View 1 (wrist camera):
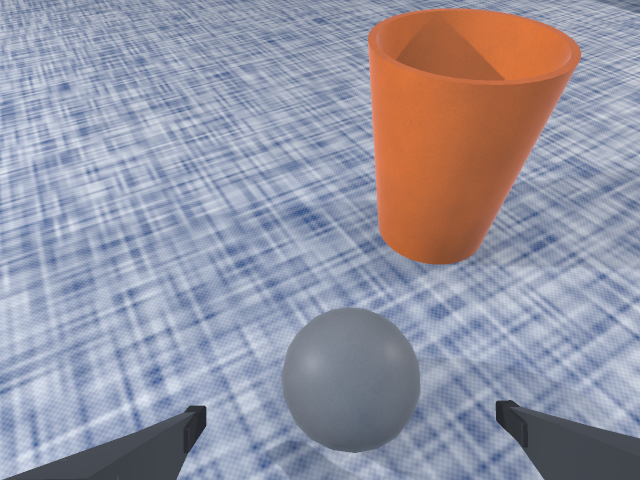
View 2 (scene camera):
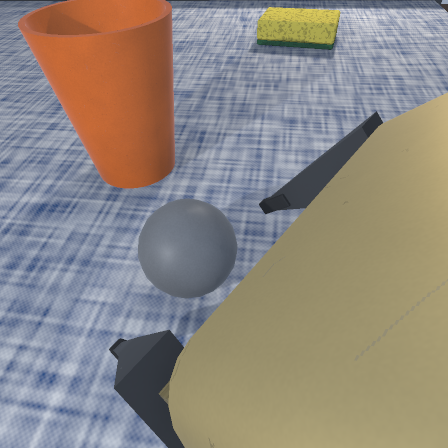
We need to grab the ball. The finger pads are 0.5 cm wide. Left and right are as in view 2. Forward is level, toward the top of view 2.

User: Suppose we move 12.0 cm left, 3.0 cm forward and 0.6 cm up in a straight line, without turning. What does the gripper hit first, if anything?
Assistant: Nothing
